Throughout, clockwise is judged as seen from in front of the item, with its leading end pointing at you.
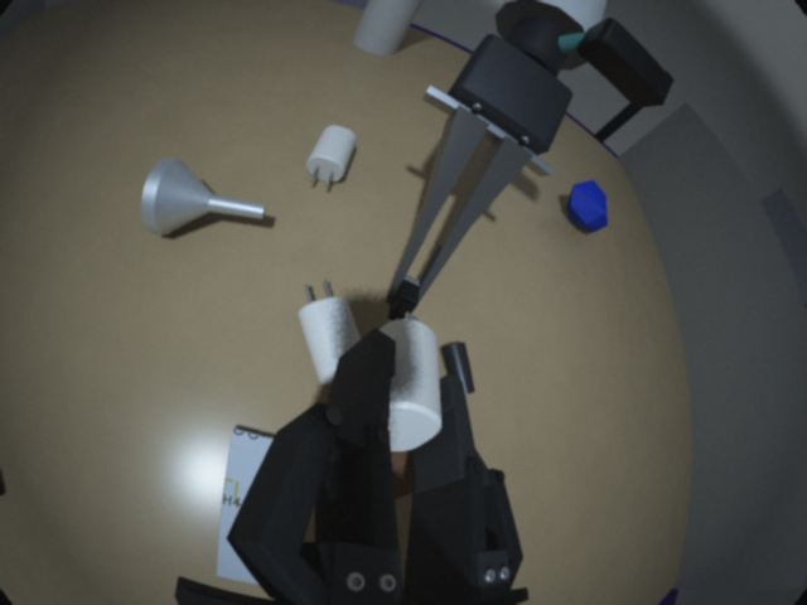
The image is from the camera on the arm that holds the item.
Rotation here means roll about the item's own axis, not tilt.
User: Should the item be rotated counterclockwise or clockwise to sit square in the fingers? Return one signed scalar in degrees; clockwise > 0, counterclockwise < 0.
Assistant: -6
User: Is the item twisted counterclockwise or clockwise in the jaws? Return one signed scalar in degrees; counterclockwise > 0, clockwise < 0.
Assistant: -6
